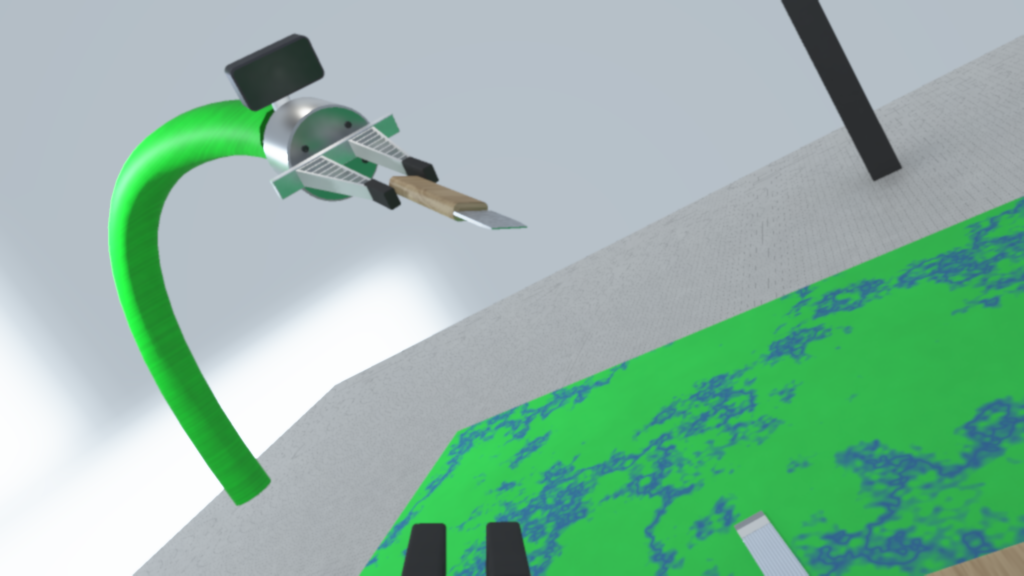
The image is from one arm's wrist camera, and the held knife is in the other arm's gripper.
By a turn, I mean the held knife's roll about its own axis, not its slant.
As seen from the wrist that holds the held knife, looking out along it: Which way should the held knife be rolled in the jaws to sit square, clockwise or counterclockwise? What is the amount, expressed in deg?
Clockwise, 30°

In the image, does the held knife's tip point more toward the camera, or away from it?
Toward

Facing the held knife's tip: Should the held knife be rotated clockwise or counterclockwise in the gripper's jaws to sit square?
Counterclockwise

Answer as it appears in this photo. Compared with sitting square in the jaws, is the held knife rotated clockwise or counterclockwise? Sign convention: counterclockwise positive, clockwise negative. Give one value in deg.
-30

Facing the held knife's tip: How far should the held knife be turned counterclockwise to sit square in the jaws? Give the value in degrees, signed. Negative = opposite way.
30
